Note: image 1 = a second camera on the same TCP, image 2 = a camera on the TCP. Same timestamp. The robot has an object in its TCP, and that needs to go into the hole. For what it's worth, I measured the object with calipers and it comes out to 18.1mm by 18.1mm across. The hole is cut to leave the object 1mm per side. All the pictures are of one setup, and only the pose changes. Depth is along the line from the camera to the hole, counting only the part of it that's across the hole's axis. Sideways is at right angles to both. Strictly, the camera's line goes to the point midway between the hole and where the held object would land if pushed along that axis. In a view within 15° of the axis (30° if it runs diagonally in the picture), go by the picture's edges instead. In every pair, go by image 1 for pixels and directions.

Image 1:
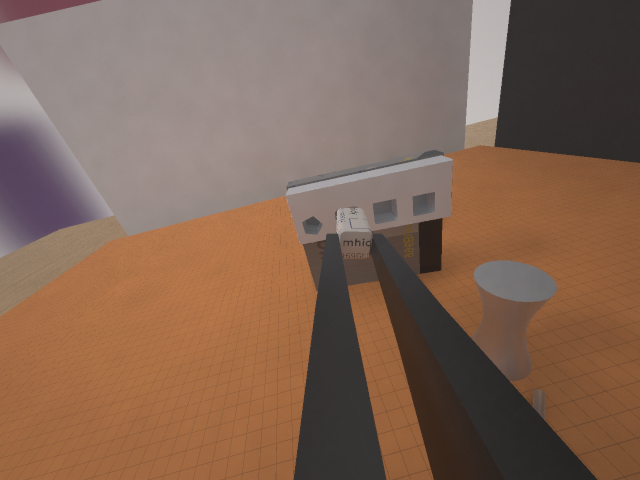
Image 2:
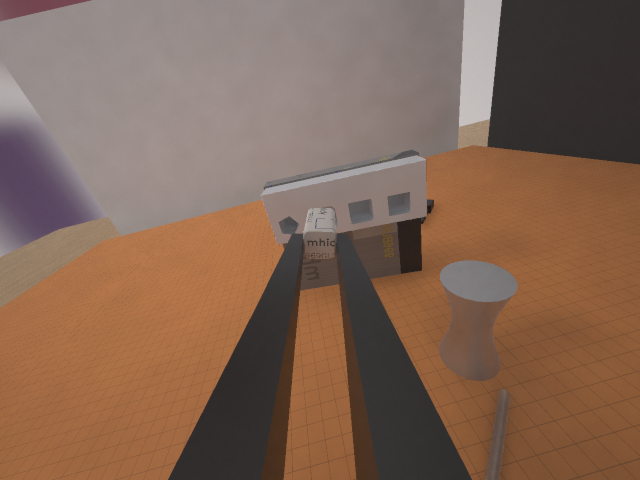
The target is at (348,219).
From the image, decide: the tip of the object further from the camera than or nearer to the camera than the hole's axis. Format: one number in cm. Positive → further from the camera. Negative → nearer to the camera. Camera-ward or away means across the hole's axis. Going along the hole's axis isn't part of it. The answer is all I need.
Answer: -1.2
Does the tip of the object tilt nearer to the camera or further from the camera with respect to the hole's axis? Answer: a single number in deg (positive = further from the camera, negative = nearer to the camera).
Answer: 1
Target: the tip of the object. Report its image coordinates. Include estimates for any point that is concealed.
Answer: (349,220)

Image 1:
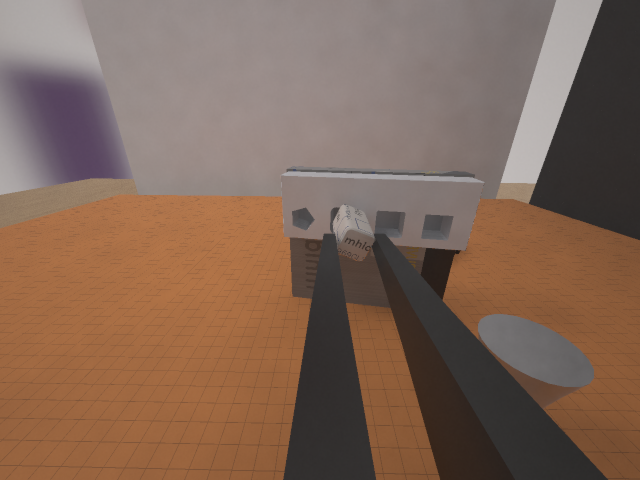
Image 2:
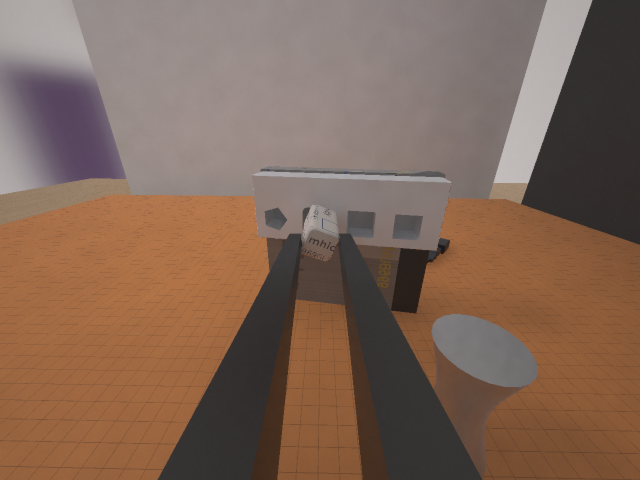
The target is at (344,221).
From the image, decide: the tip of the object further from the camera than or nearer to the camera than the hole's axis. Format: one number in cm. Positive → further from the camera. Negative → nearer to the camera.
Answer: -0.3
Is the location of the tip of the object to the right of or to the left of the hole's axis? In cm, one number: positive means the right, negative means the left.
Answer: 0.2
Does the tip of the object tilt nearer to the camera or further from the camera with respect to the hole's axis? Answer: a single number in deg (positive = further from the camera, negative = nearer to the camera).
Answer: -4
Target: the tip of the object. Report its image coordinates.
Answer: (348,218)

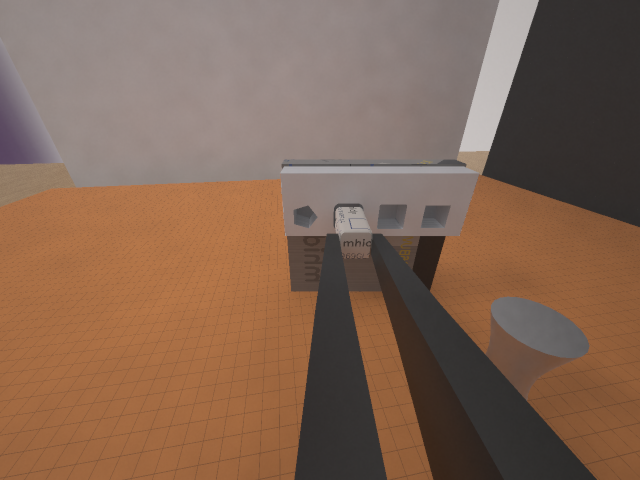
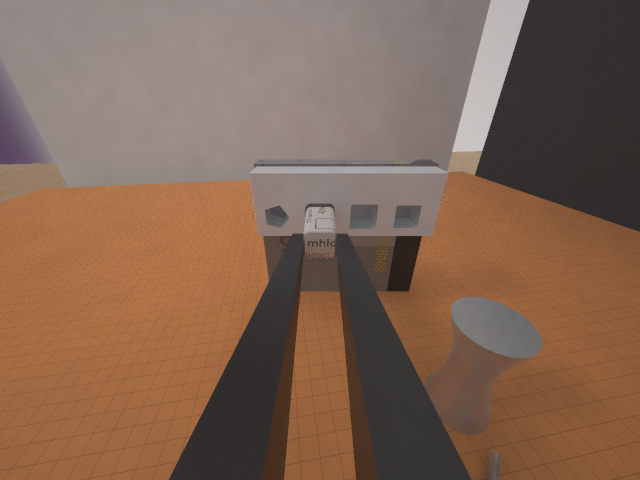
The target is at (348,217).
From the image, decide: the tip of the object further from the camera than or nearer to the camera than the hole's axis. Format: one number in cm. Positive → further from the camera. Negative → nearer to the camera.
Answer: 0.0
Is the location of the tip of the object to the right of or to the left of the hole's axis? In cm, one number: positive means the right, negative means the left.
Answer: 0.0
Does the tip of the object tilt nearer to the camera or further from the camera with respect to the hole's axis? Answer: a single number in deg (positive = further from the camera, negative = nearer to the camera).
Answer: 0
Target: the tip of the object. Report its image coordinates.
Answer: (348,218)

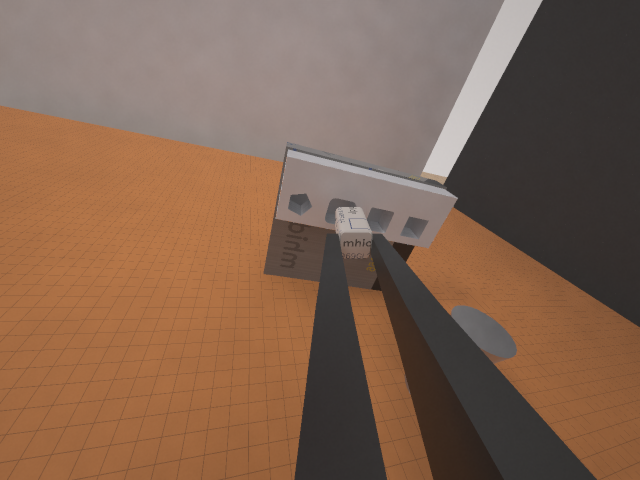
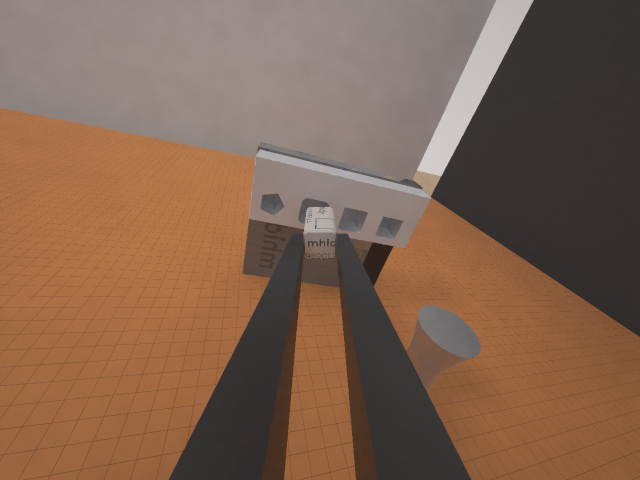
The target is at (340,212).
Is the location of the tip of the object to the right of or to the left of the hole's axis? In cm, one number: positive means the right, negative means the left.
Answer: 0.4
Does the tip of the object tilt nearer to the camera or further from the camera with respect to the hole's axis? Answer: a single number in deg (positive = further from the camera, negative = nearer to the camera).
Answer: 4
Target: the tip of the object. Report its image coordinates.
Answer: (348,218)
